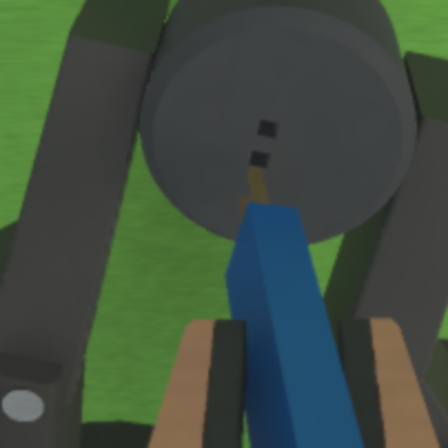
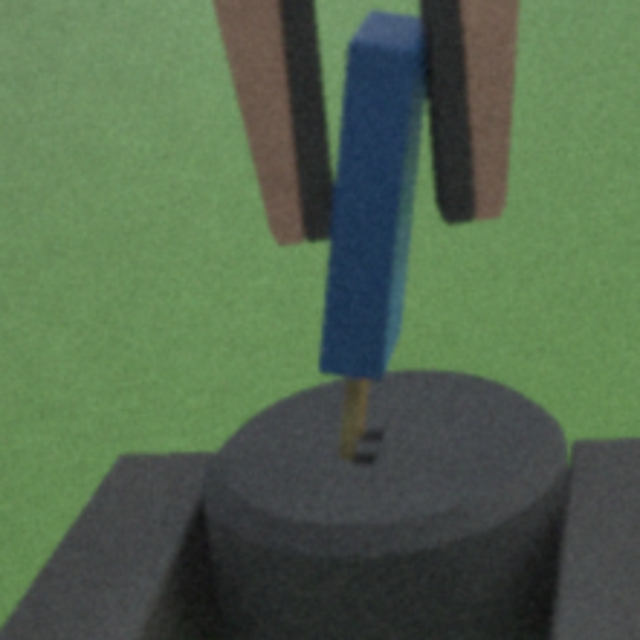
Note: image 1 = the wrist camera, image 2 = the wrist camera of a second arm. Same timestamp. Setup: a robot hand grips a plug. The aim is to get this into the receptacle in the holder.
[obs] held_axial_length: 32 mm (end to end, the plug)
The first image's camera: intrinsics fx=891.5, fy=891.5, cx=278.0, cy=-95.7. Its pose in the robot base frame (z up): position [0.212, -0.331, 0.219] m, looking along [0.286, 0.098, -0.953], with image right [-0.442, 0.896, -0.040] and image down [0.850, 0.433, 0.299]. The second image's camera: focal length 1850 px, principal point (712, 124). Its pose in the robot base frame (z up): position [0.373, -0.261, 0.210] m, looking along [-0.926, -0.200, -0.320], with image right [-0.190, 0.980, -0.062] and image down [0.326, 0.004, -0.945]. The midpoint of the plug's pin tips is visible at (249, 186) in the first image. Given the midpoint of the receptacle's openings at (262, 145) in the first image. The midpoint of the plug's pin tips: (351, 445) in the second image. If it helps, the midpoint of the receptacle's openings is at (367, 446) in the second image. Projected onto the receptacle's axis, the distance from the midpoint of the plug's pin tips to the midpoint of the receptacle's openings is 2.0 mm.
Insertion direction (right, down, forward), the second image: [0.03, 0.95, 0.32]
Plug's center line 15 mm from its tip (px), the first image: (274, 305)
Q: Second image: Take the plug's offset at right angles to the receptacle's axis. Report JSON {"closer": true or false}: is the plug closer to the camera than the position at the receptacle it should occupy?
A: {"closer": true}
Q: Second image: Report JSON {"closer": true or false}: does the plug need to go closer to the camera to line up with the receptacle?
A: {"closer": false}
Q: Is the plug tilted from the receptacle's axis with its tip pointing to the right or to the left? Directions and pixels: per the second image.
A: Left
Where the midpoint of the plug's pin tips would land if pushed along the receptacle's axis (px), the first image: (250, 174)
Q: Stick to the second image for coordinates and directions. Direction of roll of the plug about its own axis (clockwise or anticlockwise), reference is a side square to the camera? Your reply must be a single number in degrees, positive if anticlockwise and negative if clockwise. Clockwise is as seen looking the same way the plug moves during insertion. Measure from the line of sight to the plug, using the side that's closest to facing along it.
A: -8.1
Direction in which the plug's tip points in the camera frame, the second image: [-0.15, 0.94, 0.31]
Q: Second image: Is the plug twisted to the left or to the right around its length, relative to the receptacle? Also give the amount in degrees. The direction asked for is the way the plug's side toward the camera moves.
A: 1.3° left
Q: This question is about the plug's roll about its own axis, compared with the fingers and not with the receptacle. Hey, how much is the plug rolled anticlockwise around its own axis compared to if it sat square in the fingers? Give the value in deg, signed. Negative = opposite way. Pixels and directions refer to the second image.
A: -16.5
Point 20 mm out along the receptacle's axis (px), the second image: (342, 198)
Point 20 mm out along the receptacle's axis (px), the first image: (256, 295)
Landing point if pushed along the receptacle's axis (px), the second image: (353, 469)
